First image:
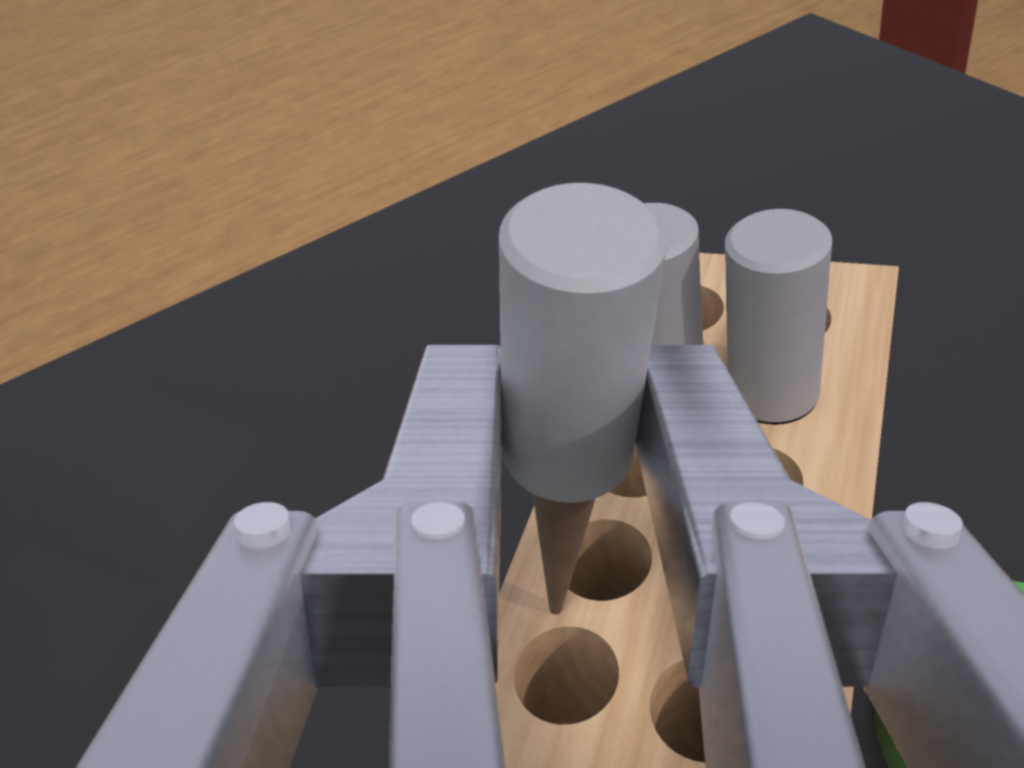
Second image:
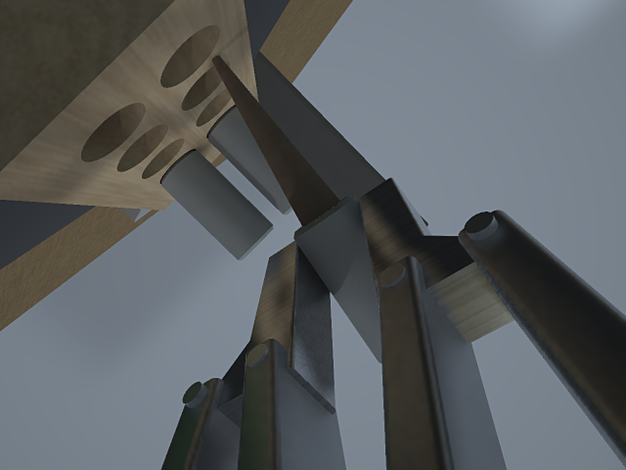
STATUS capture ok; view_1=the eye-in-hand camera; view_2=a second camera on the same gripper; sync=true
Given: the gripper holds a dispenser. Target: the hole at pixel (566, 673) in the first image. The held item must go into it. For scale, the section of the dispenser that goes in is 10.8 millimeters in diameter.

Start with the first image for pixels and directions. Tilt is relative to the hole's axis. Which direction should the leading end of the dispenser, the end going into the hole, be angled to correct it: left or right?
right

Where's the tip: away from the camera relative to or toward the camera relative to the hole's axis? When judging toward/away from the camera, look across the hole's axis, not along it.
Away

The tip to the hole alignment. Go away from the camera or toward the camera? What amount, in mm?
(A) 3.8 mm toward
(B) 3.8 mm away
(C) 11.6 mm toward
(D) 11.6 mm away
C

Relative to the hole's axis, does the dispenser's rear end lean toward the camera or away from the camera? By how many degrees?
Toward, 5.8 deg
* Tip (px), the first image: (555, 608)
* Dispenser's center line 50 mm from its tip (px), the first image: (569, 418)
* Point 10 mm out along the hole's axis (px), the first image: (557, 641)
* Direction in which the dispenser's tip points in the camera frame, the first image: [0.00, 0.66, 0.75]
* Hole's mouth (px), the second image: (190, 57)
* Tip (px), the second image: (215, 58)
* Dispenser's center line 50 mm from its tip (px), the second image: (338, 238)
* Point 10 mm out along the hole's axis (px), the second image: (225, 92)
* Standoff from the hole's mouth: 0.4 mm
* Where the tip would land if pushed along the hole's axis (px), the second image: (214, 57)
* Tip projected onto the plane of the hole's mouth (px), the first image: (555, 609)
